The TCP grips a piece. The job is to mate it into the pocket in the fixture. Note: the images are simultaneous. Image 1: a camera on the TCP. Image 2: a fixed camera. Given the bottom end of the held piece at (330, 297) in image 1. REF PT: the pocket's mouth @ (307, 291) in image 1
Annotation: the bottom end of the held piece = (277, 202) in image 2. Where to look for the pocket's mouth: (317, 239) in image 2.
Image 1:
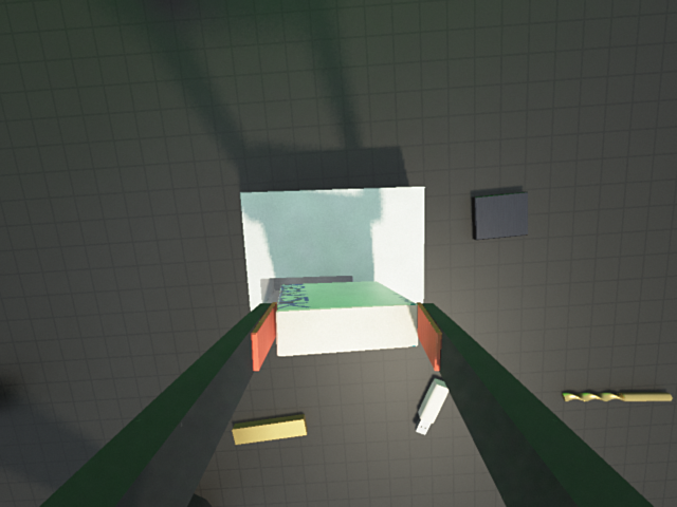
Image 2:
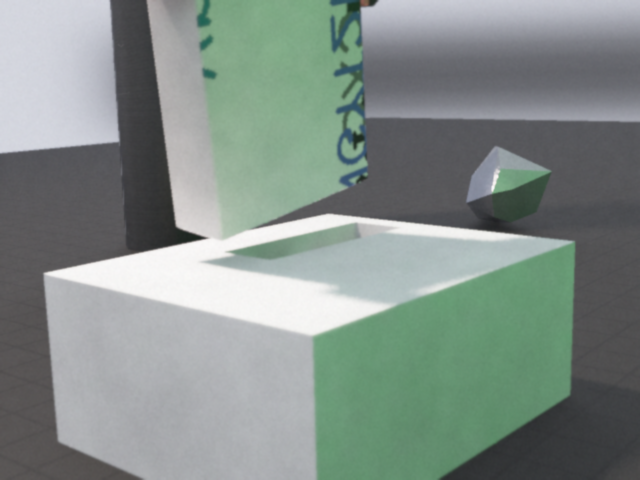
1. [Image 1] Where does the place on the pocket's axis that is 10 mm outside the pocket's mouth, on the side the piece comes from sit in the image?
(305, 296)
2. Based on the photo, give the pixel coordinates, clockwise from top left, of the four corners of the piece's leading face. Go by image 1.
(281, 285), (377, 281), (377, 309), (282, 314)
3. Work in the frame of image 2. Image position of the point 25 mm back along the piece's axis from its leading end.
(270, 110)
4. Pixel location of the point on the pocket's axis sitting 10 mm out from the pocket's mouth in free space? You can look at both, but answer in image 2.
(316, 203)
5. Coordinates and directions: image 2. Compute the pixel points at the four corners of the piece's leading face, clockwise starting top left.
(177, 227), (323, 169), (366, 179), (221, 241)
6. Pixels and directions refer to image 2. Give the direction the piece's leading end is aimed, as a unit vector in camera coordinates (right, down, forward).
[0.06, 0.92, 0.39]
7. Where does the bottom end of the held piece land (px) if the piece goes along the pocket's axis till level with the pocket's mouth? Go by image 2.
(279, 247)
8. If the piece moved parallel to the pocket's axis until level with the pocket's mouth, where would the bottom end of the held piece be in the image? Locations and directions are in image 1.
(331, 291)
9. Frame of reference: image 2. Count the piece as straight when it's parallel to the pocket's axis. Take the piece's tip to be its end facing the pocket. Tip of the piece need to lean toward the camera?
Yes
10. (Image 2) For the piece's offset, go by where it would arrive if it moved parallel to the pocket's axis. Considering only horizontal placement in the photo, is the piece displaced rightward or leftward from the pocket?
It's displaced leftward.
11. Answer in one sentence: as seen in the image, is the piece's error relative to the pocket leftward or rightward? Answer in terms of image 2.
Its error is leftward.
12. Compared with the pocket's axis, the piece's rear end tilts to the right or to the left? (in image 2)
Left
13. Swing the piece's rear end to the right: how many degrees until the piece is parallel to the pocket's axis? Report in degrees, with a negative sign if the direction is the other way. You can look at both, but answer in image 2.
2
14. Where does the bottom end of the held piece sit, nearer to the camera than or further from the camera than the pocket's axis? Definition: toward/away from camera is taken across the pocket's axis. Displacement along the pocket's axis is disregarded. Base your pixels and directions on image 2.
Nearer
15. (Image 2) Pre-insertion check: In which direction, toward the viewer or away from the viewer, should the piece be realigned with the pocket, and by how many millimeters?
Away from the viewer, 10.7 mm
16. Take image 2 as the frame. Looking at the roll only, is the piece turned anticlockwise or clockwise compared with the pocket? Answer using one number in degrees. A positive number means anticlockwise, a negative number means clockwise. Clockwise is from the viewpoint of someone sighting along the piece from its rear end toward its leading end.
-2
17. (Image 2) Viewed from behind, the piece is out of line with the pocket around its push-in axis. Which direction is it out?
Clockwise
